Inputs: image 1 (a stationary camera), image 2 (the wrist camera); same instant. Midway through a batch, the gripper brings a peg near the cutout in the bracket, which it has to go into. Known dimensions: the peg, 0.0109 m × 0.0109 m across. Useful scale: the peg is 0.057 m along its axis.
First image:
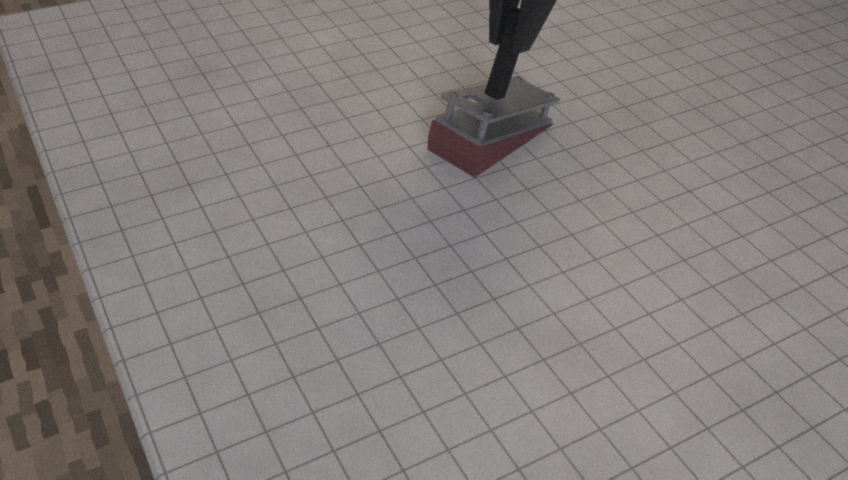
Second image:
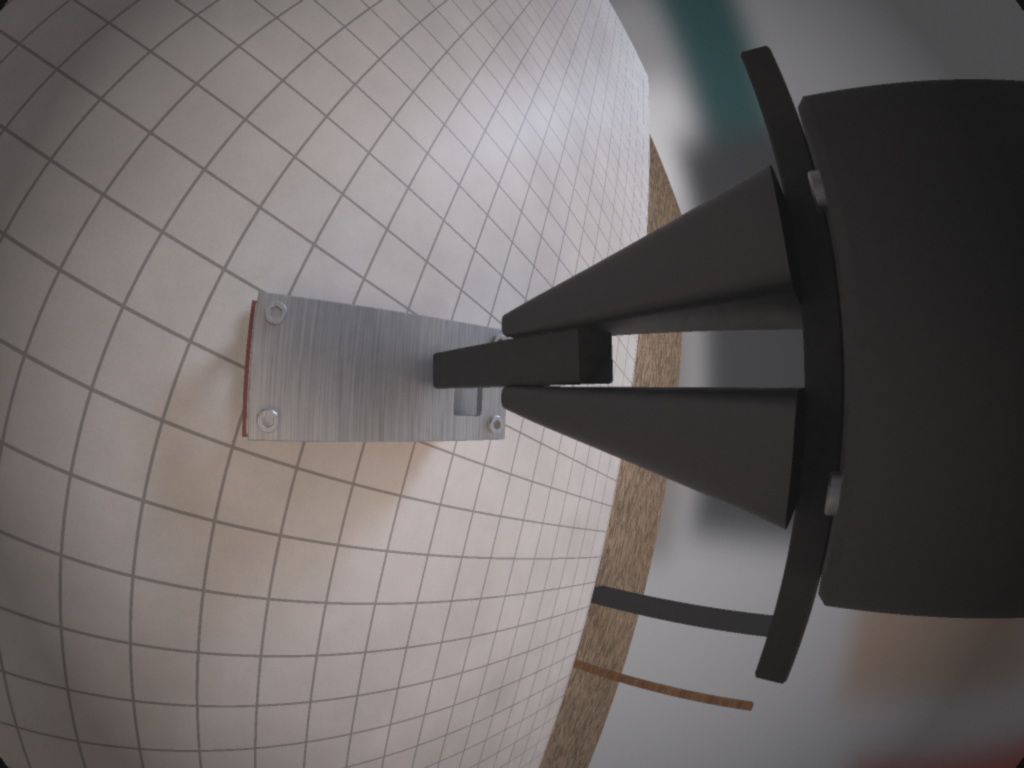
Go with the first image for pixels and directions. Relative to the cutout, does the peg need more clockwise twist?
Yes.
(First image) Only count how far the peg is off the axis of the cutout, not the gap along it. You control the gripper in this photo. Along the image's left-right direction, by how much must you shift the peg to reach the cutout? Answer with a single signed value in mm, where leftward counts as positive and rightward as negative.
+12.7 mm
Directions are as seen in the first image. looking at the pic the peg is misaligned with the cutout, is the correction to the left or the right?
to the left
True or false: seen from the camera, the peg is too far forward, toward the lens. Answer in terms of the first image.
False
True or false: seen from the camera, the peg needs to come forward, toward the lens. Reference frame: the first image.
True
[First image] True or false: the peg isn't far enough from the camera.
False
